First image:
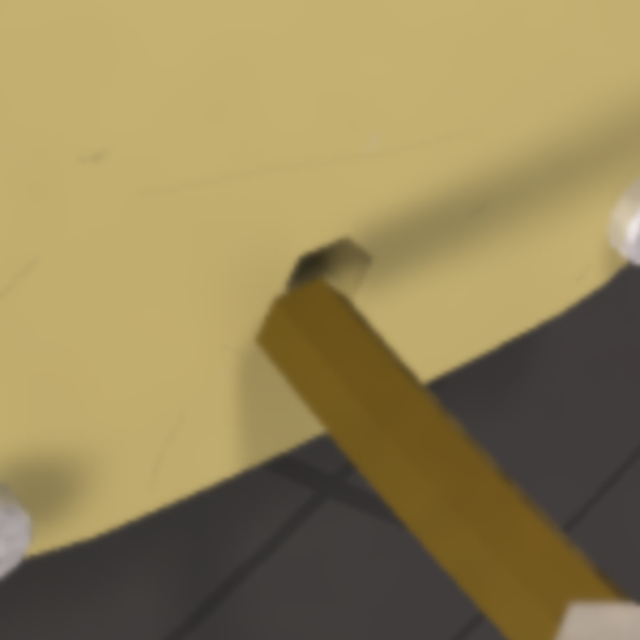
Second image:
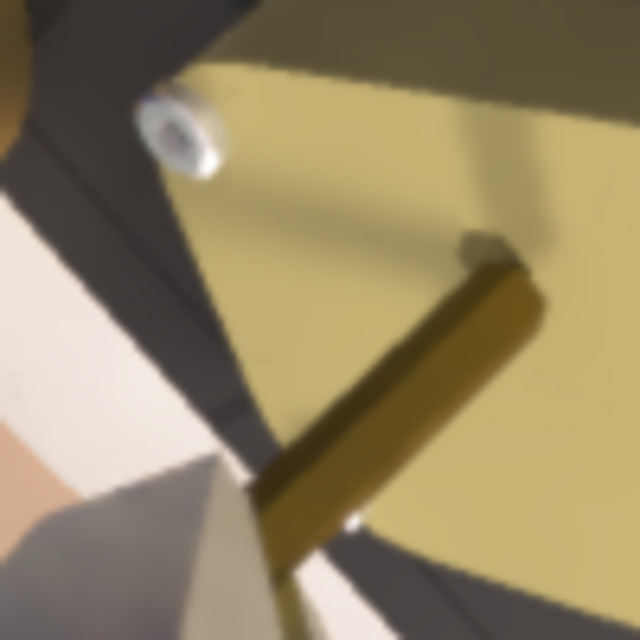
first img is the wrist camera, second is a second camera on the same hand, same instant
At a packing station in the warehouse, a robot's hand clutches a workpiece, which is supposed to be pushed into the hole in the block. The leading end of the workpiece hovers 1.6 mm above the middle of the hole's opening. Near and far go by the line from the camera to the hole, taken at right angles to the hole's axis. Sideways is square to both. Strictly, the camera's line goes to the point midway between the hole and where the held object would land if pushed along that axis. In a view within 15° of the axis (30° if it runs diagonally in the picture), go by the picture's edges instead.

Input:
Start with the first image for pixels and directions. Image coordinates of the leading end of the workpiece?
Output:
[297, 314]
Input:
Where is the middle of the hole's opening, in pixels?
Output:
[326, 279]
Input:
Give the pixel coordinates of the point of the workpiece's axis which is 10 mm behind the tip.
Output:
[412, 449]
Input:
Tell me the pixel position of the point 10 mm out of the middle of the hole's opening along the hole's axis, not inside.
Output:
[439, 401]
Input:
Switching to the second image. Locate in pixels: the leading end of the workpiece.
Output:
[515, 292]
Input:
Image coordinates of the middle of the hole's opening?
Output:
[493, 265]
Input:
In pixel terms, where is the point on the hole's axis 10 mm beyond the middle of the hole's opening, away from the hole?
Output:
[396, 367]
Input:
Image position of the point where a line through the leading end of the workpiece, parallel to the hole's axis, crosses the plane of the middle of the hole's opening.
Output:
[530, 276]
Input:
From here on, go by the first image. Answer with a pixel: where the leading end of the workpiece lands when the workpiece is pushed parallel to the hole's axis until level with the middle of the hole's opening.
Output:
[281, 295]
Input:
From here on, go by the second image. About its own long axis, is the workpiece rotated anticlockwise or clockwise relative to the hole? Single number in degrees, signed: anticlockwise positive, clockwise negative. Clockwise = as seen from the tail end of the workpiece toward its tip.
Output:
+2
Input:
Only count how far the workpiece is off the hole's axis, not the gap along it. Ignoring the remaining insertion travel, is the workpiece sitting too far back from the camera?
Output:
No.
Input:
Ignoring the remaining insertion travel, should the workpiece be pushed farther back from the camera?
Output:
Yes.
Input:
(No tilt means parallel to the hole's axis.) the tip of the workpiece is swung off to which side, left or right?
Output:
right
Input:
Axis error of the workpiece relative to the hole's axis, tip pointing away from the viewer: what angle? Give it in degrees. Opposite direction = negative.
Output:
+2
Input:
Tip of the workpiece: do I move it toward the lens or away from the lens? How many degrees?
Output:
Toward the lens, 2°
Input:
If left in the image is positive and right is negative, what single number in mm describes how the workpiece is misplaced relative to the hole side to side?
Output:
-2.1 mm
